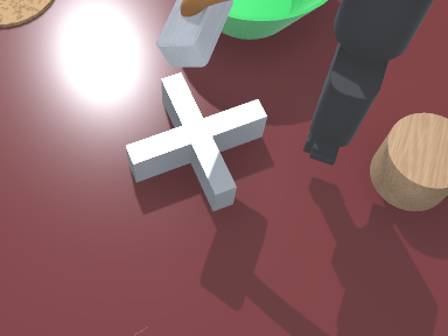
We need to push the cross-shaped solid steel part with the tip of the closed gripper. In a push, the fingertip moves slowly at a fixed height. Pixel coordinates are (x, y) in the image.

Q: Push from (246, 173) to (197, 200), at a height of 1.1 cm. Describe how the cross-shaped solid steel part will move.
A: It slides, and turns clockwise by about 30° (seen from above).
